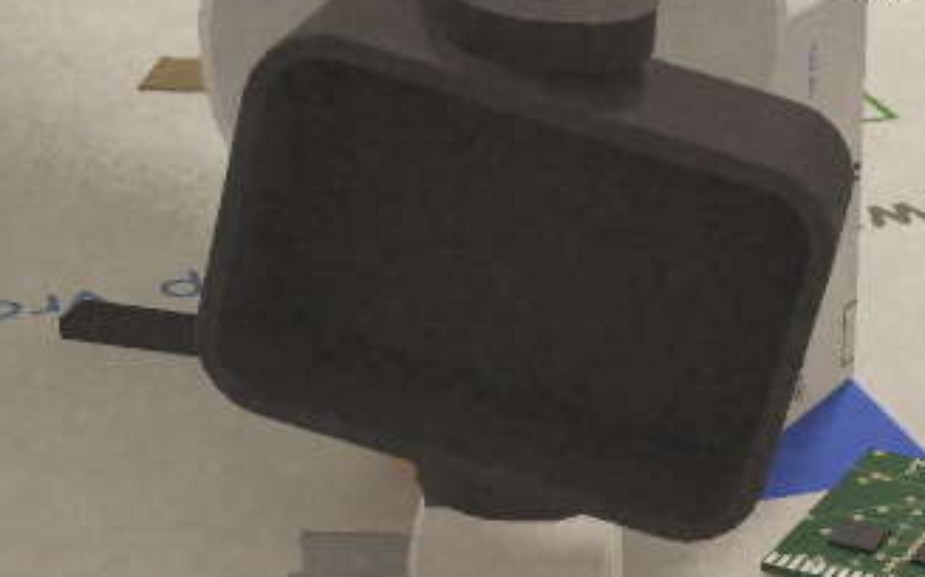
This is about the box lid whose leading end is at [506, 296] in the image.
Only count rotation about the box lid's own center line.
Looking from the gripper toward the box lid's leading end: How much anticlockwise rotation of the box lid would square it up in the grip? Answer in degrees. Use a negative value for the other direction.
-9
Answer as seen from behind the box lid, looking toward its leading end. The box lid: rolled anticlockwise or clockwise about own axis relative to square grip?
Anticlockwise
